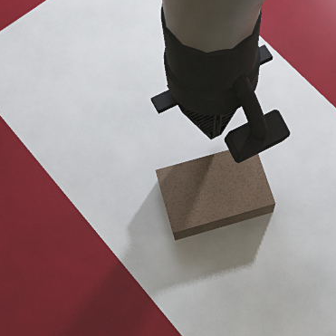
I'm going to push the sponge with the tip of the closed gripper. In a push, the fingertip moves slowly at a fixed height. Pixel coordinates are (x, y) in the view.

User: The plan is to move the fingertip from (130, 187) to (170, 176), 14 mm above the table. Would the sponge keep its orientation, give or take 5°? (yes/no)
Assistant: no
